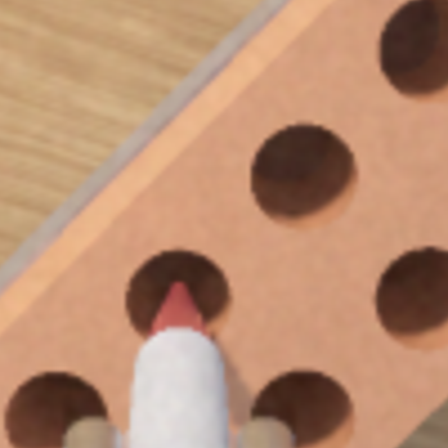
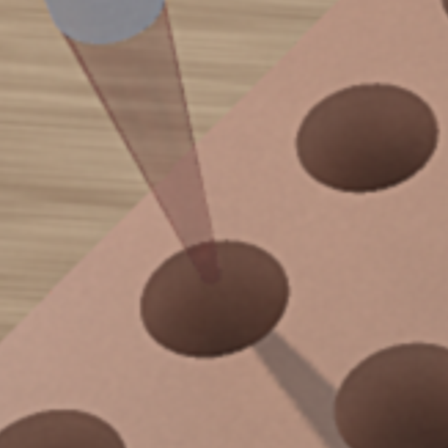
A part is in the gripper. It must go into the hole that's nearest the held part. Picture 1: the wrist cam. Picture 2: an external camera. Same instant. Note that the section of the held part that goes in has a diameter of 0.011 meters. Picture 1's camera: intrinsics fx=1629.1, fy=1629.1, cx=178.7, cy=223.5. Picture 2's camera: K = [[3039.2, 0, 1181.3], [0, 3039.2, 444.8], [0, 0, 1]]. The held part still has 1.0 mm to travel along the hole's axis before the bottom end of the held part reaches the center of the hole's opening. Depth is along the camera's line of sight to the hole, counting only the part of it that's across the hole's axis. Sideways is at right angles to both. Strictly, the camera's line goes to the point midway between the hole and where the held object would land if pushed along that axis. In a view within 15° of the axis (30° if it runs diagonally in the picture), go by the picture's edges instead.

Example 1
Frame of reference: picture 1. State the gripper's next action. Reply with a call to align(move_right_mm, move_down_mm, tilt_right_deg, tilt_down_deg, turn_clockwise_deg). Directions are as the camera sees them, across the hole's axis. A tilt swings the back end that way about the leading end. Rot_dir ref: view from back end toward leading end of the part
align(-0.1, 2.4, 0, 0, 0)
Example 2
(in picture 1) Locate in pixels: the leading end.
(179, 288)
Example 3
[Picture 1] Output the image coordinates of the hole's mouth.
(178, 301)
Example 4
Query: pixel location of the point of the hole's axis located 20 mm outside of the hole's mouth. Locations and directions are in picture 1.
(178, 333)
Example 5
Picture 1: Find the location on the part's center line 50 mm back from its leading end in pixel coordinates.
(179, 377)
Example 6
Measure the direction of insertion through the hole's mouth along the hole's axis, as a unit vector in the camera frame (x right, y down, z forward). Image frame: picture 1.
[0.00, -0.19, 0.98]
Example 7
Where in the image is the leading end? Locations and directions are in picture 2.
(211, 276)
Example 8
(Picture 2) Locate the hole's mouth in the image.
(214, 298)
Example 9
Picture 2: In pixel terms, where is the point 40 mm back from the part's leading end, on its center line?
(125, 48)
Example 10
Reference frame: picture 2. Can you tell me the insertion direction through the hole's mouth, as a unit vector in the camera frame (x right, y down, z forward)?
[-0.04, 0.55, 0.84]
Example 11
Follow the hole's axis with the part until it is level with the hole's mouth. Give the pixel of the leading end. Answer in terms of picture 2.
(213, 282)
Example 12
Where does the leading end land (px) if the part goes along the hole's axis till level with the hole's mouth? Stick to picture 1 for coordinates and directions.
(179, 286)
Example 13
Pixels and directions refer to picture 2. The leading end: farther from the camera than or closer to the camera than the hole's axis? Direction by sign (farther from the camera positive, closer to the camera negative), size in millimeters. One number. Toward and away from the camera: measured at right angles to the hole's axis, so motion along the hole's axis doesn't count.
2.3
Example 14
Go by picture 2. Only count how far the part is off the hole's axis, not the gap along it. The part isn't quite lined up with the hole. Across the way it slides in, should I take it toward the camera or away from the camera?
toward
